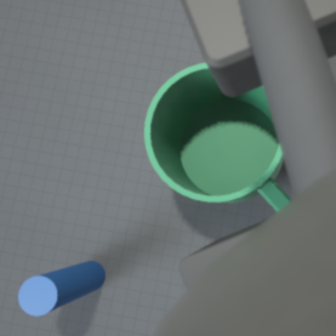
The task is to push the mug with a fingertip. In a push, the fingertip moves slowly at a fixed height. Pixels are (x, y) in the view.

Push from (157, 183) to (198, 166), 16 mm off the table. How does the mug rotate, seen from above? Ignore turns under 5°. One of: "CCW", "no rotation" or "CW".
no rotation
